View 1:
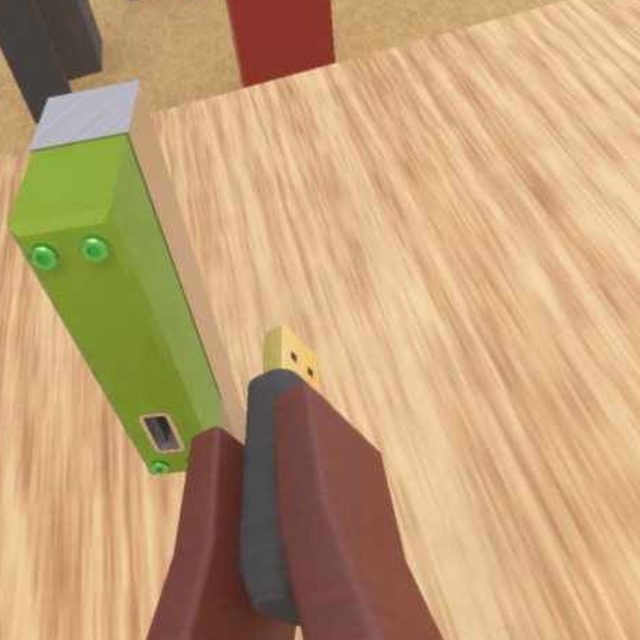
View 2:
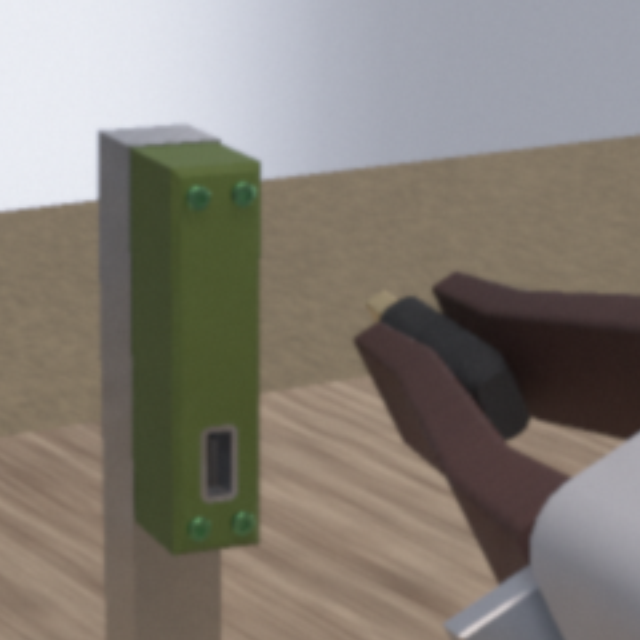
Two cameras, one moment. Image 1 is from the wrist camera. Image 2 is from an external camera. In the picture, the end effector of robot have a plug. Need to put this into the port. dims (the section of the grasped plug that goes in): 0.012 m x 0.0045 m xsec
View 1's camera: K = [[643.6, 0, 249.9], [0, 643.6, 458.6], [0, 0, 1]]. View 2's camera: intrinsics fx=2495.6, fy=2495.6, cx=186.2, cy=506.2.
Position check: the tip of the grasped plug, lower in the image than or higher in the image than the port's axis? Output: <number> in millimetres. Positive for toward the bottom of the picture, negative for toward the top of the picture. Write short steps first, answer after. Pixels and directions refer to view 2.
Leading end at [386, 321], port at [219, 463]
Gap along the axis ≈ 1.9 mm
Pushed straight in, it lands at [382, 319]
Its miss has a component of 127.3 px toward the top of the picture
Scale that way ≈ 5.09 px/mm
Offset = 127.3 / 5.09 = 25.0 mm
=> -25.0
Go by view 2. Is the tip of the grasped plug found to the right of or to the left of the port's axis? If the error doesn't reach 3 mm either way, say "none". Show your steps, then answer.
Leading end at [386, 321], port at [219, 463]
Gap along the axis ≈ 1.9 mm
Pushed straight in, it lands at [382, 319]
Its miss has a component of 161.9 px to the right
Scale that way ≈ 4.88 px/mm
Offset = 161.9 / 4.88 = 33.2 mm
=> right
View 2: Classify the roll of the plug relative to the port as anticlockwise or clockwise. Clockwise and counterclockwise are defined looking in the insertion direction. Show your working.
Across its leading end, its midline runs from [376, 327] to [396, 315]
Matched to the port, that would run from [375, 322] to [397, 320]
So it's rolled about 27° anticlockwise
=> anticlockwise
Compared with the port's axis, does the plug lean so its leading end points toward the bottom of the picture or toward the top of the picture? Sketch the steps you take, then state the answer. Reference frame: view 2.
Leading end at [386, 321]
50 mm back along its center line: [500, 404]
If it were straight, that would be at [510, 388]
The difference has a component of 14.5 px toward the bottom of the picture
At about 5.62 px/mm, that's 14.5 / 5.62 = 2.6 mm
Its tail end leans asin(2.6 / 50) = 3° that way, so its leading end points toward the top of the picture
=> up
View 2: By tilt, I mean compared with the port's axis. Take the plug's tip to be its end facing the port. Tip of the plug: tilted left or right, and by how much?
Right by 2°
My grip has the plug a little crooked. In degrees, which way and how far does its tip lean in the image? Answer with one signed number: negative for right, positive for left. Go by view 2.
-2°
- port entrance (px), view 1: [162, 433]
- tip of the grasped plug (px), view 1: [292, 345]
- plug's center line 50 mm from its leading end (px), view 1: [290, 603]
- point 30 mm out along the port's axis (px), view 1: [149, 552]
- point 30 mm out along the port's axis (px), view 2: [281, 511]
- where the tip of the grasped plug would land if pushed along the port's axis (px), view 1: [291, 338]
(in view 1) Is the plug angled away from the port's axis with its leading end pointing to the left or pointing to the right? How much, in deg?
right, 1°
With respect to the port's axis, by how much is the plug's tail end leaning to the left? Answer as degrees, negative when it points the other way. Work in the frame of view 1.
+1
